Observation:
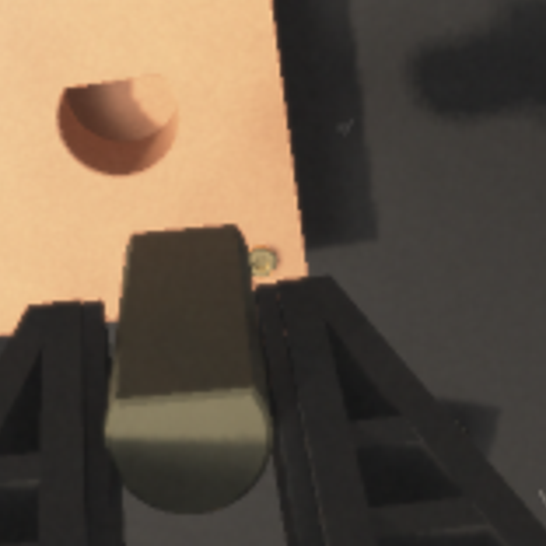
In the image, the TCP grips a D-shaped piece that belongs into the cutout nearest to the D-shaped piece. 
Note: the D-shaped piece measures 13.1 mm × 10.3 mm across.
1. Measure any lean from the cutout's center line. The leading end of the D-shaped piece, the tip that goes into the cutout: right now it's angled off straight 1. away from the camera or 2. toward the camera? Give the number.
1
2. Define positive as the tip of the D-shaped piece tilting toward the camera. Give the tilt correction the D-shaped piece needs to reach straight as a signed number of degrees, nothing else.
5
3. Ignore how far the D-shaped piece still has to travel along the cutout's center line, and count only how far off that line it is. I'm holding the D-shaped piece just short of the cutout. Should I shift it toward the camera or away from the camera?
I should shift it toward the camera.
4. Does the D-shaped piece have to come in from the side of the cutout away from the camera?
Yes
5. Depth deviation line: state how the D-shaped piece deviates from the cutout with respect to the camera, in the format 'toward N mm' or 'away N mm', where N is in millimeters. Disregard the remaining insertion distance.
away 3.5 mm
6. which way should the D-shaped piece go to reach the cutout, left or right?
left
